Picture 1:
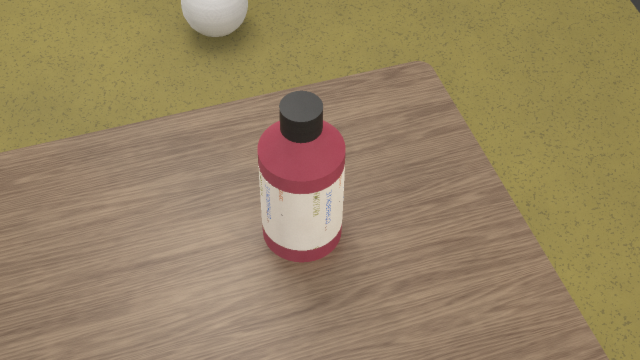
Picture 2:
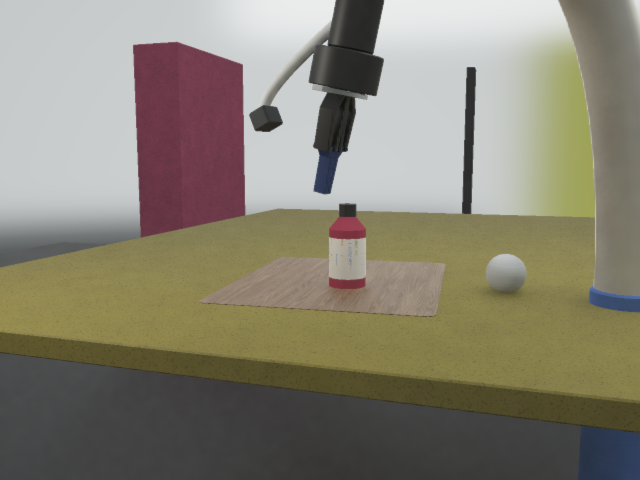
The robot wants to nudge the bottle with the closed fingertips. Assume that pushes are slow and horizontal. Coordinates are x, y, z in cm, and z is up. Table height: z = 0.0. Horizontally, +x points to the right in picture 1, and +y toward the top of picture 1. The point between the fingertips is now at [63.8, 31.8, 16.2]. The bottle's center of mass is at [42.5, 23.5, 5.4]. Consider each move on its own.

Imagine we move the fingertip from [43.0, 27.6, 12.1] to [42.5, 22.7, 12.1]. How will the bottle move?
It starts to tip over.

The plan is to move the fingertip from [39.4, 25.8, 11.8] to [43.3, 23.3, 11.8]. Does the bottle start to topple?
Yes
